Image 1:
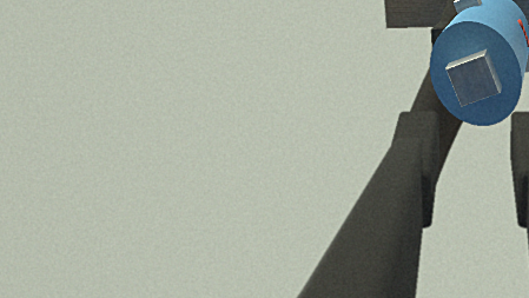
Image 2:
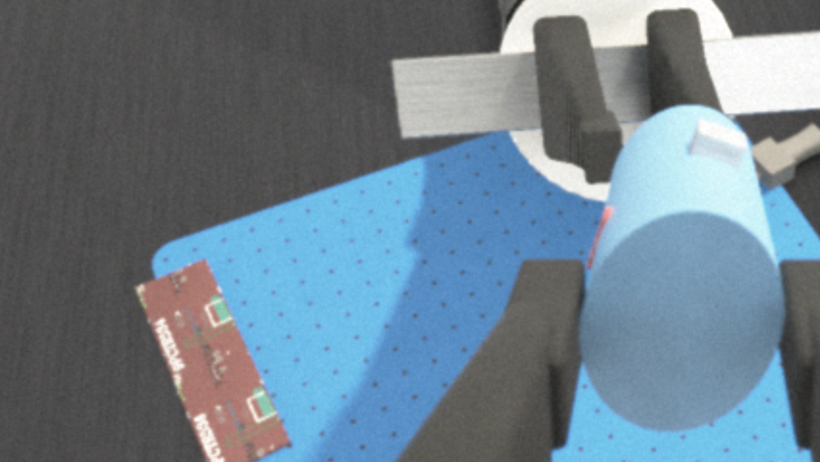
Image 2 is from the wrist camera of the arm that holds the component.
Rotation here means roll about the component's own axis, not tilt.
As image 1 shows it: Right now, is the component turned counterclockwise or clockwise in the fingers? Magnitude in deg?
19° counterclockwise
